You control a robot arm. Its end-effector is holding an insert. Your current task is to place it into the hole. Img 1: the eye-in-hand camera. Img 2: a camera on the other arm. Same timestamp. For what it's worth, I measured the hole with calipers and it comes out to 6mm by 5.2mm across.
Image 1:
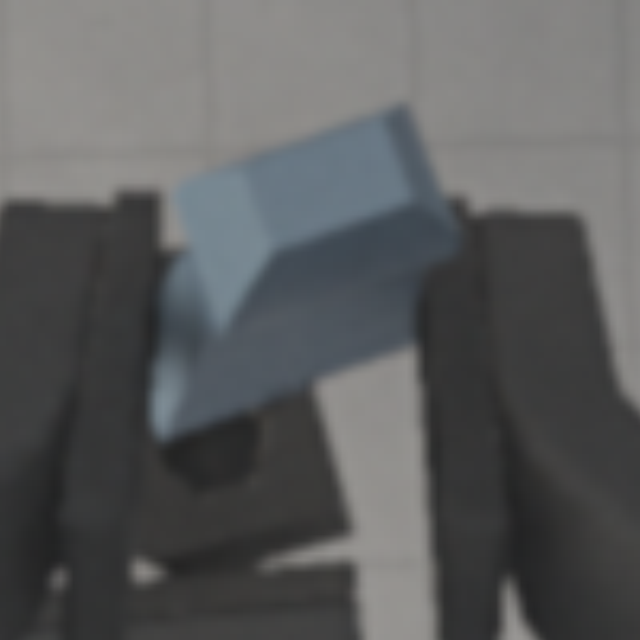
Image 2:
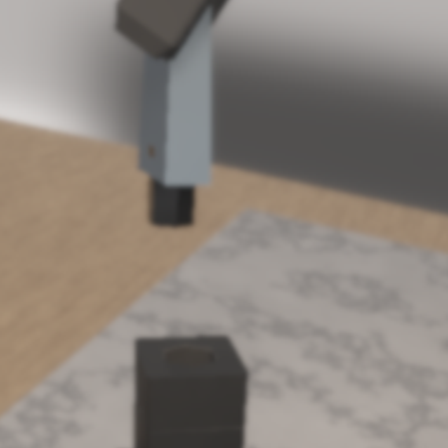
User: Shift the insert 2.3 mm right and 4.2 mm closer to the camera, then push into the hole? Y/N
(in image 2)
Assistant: No. Swing the insert's rear end 5.9° closer to the camera, pivoting on its tip. Twist it 4.8° clockwise, as seen from its rear end. Then make that move, and slide it straight in.
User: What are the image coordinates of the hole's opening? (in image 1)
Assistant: [212, 441]
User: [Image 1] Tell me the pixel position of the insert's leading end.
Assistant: [270, 359]
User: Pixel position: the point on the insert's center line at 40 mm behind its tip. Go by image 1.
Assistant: [314, 225]
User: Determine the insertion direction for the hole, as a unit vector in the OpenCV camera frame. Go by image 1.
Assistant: [0.06, 0.20, 0.98]
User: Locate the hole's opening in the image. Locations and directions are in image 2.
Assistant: [189, 355]
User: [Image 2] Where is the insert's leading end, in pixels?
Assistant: [170, 224]
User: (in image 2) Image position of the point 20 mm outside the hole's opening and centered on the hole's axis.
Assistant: [195, 164]
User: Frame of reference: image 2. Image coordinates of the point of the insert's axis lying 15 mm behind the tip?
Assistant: [175, 72]
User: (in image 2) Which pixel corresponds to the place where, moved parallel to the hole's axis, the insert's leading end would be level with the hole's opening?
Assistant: [168, 340]
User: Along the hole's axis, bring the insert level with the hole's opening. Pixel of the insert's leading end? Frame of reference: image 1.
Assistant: [285, 388]
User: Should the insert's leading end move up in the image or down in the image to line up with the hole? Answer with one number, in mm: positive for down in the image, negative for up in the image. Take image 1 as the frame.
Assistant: 2.8
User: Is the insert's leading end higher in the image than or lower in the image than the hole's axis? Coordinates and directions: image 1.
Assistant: Higher
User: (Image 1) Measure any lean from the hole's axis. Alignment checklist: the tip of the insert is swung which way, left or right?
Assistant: left
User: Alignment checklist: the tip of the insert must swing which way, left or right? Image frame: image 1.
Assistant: right
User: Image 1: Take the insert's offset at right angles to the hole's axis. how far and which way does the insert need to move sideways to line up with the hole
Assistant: 3.9 mm left
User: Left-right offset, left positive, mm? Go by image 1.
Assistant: -3.9 mm
